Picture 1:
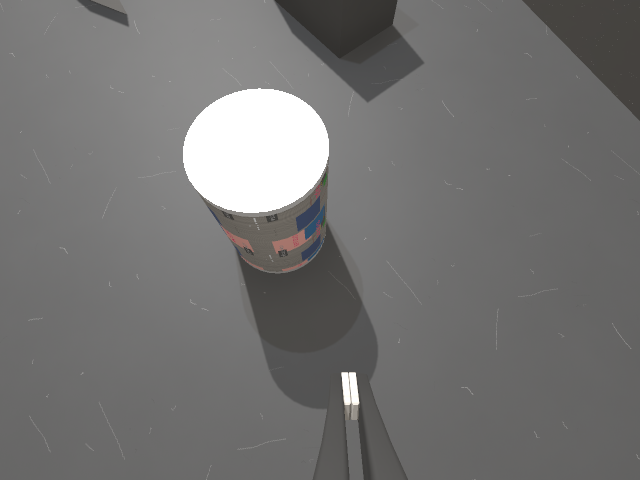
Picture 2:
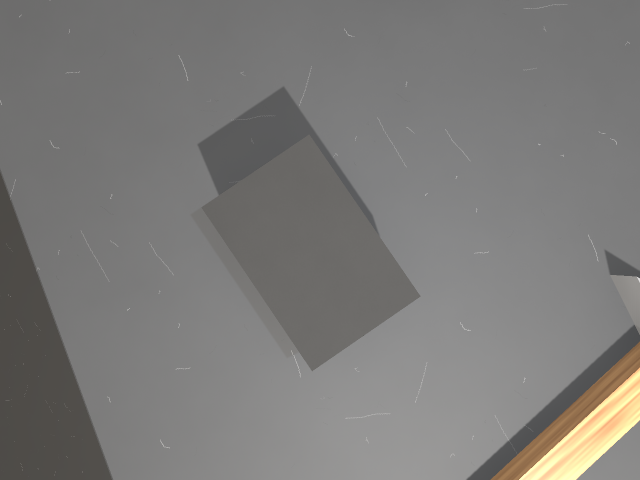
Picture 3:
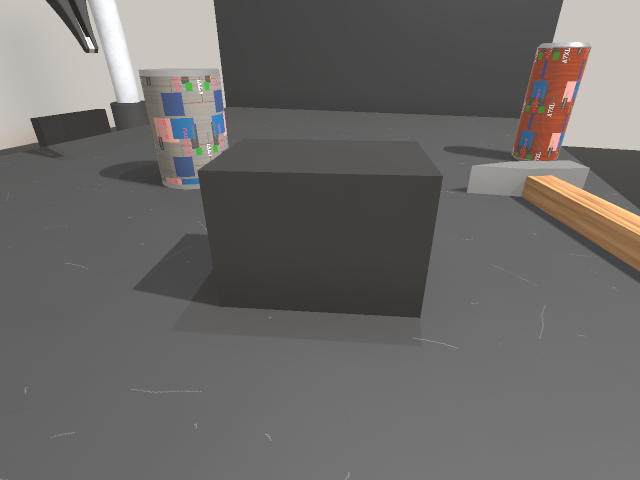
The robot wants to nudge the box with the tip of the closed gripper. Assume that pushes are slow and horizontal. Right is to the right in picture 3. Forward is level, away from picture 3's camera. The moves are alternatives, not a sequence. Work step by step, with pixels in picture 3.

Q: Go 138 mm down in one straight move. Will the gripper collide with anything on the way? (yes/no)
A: Path of the gripper's tip: (92, 51) to (124, 176)
Height above the table: 127 mm to -12 mm
After 125 mm, a finger hits the table at (120, 167).
Answer: yes

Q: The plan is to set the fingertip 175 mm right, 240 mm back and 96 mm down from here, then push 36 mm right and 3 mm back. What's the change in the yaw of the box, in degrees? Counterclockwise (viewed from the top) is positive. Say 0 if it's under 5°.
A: Center of mass: (323, 219)
Path: (202, 226) to (263, 228)
Looking along the push, its line passes 1 mm left of the center of mass.
That leaves almost no lever to turn it.
Answer: 0
